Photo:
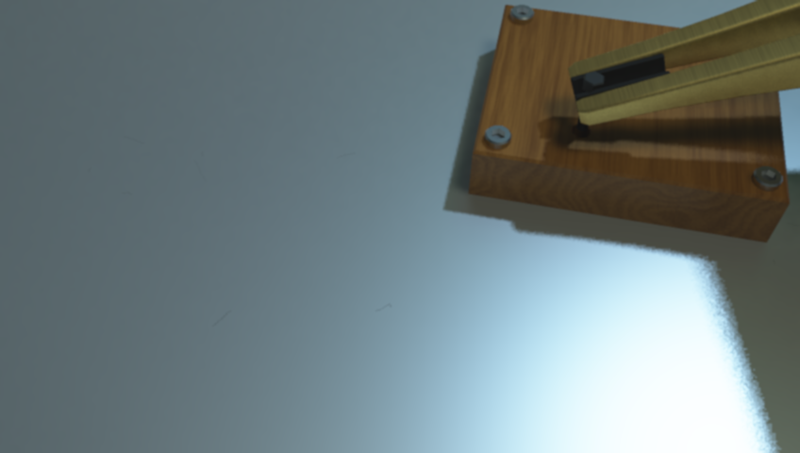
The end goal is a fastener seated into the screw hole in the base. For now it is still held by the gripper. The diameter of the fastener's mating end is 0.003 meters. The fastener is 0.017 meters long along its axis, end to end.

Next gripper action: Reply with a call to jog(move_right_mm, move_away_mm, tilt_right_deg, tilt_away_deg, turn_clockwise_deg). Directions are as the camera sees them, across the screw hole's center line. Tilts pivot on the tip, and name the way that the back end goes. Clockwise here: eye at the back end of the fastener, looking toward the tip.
jog(0.0, 0.0, 0, 0, 0)

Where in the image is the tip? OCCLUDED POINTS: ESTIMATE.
[582, 127]

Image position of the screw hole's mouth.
[581, 130]

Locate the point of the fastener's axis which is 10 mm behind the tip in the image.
[589, 98]

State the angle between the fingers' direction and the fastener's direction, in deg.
72

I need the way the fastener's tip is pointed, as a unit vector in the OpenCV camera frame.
[0.00, 0.61, 0.79]

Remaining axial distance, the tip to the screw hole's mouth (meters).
0.001 m

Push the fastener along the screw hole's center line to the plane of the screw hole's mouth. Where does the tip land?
[581, 130]

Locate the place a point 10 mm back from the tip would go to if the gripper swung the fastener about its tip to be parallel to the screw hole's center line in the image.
[589, 98]
